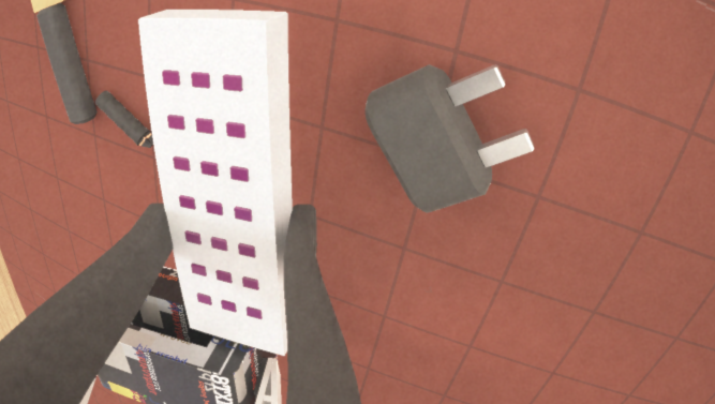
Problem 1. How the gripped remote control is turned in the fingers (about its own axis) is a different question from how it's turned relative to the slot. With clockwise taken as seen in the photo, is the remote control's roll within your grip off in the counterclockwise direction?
No
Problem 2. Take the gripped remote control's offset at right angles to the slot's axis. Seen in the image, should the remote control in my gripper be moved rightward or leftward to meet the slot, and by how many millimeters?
Leftward, 25.7 mm
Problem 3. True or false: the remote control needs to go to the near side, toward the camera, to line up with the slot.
False
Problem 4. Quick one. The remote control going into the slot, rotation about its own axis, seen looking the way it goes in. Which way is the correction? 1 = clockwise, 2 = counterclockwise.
2
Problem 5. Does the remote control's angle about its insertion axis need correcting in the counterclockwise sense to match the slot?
Yes.
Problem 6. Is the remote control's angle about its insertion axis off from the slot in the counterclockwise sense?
No.
